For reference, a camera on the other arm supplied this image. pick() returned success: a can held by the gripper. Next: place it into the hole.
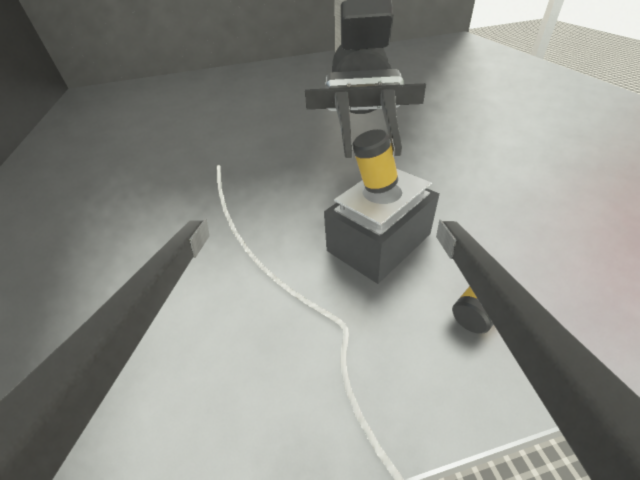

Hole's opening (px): (382, 192)
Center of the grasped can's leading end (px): (381, 184)
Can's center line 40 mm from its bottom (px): (371, 146)
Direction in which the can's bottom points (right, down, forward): [0.33, 0.69, 0.64]
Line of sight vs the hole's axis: 55 deg
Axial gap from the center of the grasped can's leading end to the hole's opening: 5 mm
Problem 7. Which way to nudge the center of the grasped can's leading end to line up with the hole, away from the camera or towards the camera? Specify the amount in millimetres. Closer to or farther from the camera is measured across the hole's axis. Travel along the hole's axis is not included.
Towards, 5 mm
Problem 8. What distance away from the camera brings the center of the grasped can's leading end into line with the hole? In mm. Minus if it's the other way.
-5
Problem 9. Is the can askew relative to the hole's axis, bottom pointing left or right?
Right
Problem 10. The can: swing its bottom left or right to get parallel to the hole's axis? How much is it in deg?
Left, 16 deg
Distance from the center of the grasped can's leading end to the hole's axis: 5 mm
